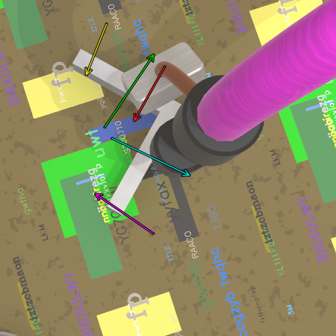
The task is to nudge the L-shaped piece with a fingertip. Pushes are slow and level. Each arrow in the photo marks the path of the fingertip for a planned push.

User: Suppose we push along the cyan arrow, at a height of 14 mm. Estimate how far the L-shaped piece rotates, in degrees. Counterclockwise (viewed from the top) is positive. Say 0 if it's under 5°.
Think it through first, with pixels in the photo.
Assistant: The push goes from [112, 138] to [189, 175].
In the photo, it goes mostly right.
The center of mass is at [133, 123].
The push's line passes below the center of mass.
Pushing right, below the center of mass, turns it counterclockwise.
Answer: 25
